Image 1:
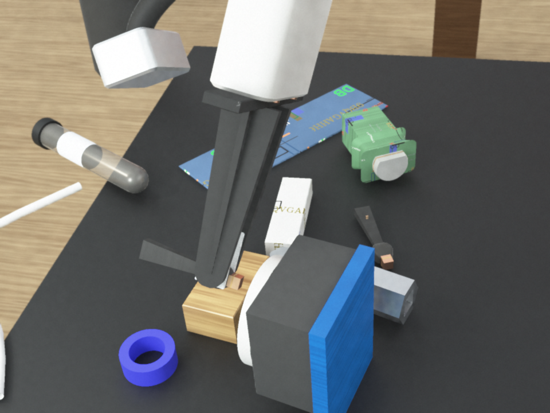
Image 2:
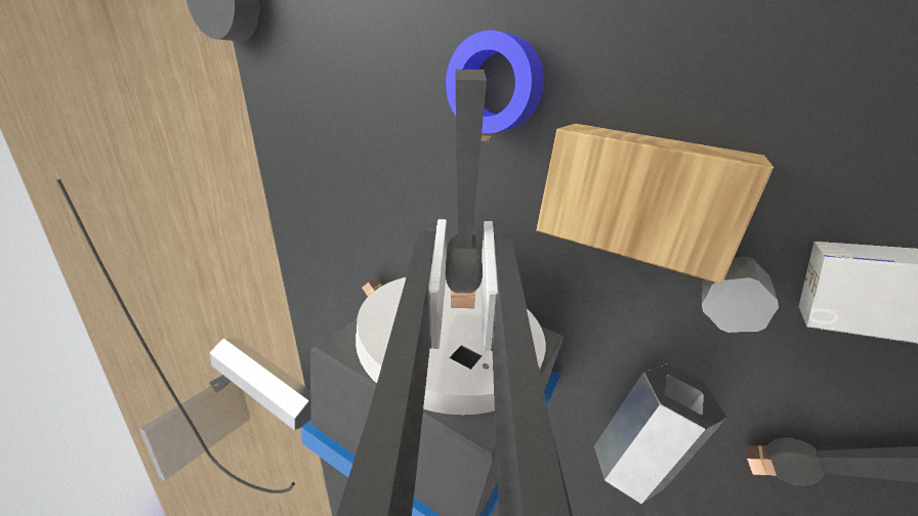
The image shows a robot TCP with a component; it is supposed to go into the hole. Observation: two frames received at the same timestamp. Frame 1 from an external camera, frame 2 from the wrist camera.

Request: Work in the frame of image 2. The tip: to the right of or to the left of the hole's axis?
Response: Left
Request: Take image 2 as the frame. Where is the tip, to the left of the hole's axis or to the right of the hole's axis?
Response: Left
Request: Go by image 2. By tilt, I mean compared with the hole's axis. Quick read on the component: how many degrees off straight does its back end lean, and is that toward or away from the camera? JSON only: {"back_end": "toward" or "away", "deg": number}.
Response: {"back_end": "toward", "deg": 7.3}
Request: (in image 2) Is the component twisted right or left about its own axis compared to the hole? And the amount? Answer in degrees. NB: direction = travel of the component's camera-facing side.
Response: 30.3° right
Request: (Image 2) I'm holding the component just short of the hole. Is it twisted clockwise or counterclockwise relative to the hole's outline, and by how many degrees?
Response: Counterclockwise, 30.3 degrees.
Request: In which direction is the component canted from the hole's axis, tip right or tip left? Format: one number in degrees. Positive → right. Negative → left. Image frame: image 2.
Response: 7.1
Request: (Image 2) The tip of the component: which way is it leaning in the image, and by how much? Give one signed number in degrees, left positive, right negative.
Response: -7.1°
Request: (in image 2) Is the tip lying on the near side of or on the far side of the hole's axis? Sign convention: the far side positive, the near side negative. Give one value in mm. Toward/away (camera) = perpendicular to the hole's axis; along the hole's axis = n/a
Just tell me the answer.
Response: 4
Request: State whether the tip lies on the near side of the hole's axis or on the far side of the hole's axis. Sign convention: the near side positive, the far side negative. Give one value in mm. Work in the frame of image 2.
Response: -4
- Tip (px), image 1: (241, 283)
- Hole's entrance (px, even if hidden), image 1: (271, 280)
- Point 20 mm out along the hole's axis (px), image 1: (239, 271)
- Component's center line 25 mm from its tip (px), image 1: (200, 268)
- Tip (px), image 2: (462, 300)
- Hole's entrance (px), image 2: (465, 356)
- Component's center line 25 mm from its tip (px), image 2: (465, 225)
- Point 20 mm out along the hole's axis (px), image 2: (478, 301)
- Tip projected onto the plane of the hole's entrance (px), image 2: (453, 344)
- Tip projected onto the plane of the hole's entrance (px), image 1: (267, 290)
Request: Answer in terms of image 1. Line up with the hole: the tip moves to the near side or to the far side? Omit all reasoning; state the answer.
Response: Far side
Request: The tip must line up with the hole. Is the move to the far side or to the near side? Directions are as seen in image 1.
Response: Far side
